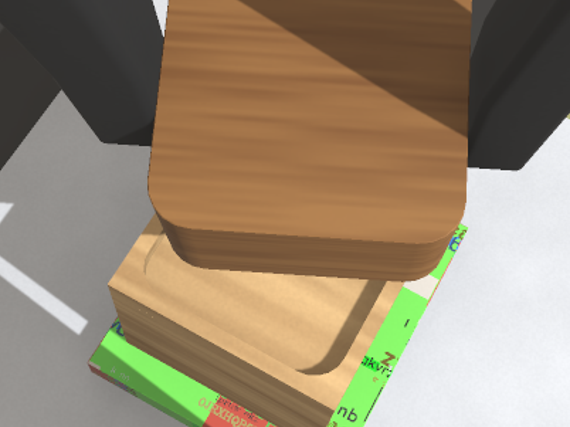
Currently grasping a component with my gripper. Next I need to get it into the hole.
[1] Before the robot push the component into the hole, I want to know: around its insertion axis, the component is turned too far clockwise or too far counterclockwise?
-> Too far counterclockwise

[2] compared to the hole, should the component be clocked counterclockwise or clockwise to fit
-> clockwise

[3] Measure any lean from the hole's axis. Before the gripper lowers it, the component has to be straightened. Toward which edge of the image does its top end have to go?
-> Right
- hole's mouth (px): (283, 241)
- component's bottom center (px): (313, 145)
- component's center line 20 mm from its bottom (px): (314, 91)
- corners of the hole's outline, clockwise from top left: (243, 108), (428, 206), (327, 388), (130, 278)
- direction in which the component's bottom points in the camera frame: [-0.02, 0.26, 0.97]
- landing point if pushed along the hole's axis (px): (293, 244)
